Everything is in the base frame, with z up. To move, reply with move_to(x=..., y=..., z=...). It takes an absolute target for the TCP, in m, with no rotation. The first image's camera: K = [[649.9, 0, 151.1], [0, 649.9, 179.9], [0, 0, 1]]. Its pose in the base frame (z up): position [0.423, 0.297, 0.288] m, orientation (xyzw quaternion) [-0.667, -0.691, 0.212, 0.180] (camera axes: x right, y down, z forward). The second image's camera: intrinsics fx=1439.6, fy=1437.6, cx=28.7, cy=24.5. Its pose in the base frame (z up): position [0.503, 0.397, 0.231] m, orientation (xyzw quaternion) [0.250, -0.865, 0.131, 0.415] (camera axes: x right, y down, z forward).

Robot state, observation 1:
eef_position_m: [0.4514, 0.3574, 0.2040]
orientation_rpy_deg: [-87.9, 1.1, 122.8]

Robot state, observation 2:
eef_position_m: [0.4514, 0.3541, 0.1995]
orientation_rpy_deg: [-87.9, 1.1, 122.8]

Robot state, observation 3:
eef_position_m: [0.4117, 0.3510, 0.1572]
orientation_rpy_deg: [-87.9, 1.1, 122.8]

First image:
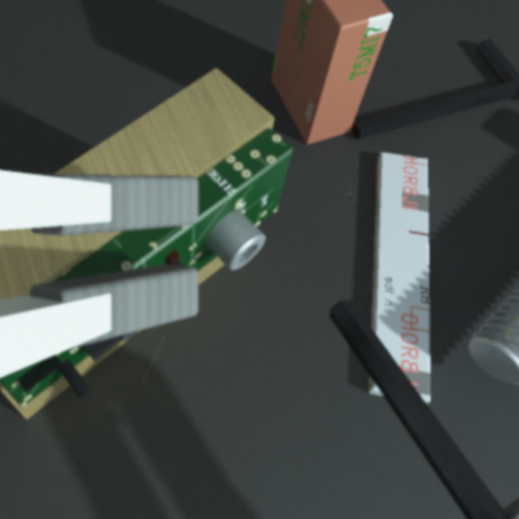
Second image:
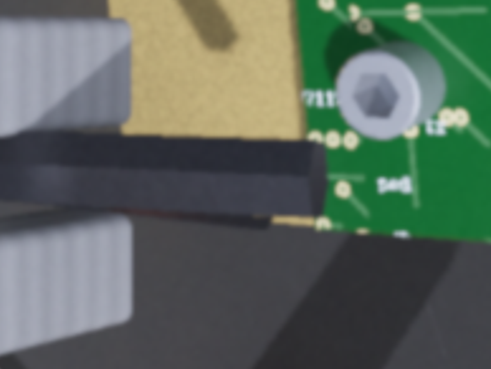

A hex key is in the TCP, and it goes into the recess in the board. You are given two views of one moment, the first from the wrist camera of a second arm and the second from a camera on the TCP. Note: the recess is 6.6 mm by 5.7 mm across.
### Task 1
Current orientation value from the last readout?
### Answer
[-87.9, 1.1, 122.8]
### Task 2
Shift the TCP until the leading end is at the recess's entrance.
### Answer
move_to(x=0.4019, y=0.3300, z=0.1636)
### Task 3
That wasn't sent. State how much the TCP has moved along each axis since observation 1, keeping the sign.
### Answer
[-0.0397, -0.0064, -0.0468]
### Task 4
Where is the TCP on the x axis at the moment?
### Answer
0.4117 m
